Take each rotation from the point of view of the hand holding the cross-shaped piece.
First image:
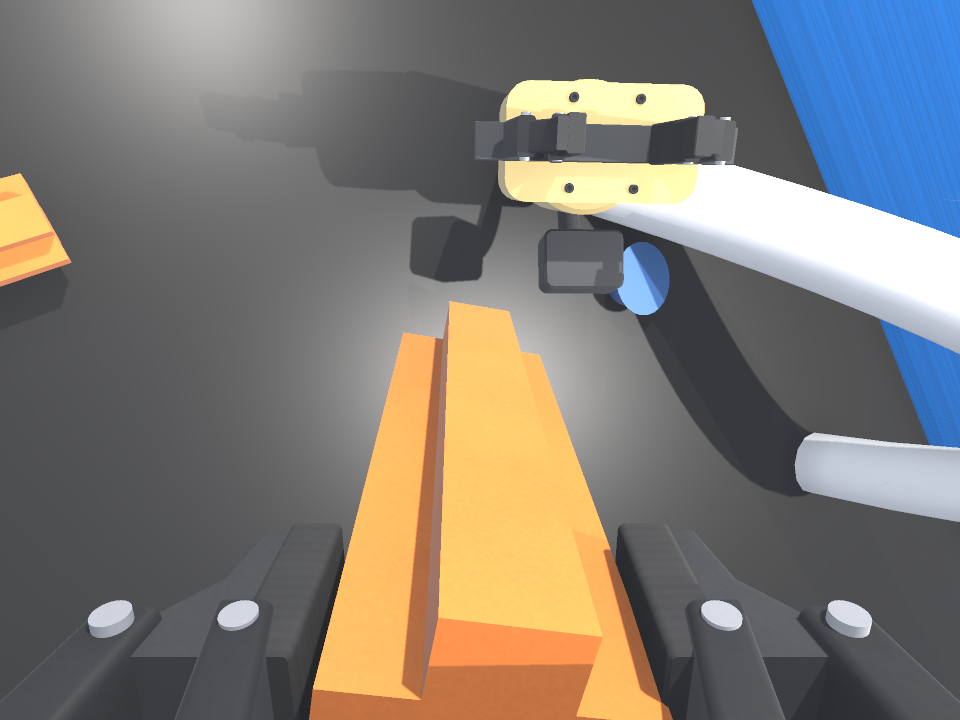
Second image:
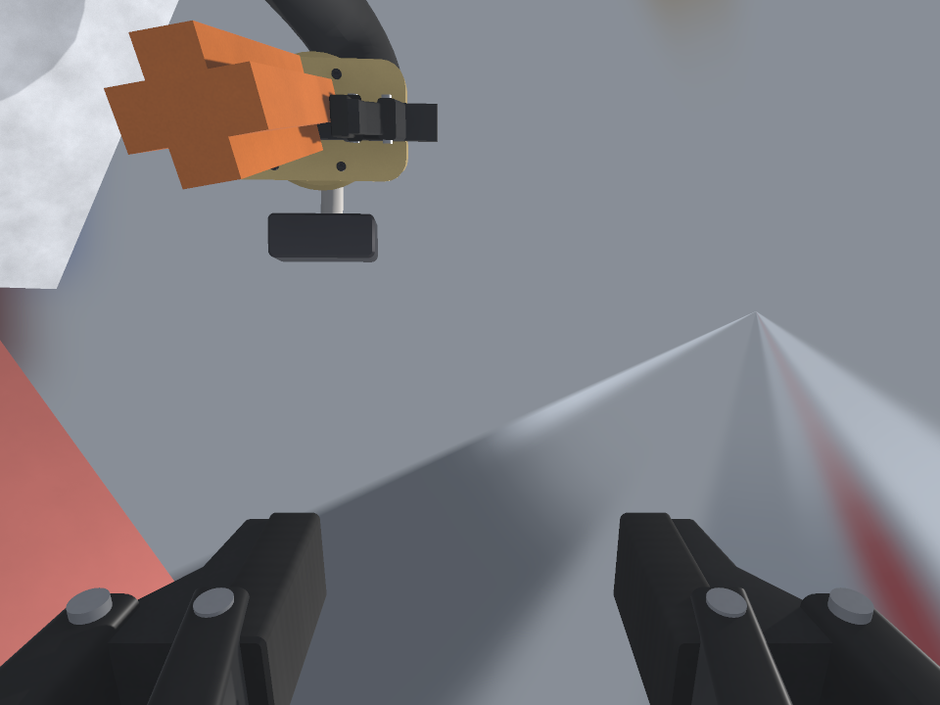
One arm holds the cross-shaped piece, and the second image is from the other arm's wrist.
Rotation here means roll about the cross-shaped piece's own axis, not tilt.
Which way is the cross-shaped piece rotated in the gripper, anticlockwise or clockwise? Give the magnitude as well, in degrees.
Clockwise, 10.7°
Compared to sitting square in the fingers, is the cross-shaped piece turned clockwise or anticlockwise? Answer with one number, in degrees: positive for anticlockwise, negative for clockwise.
-10.7
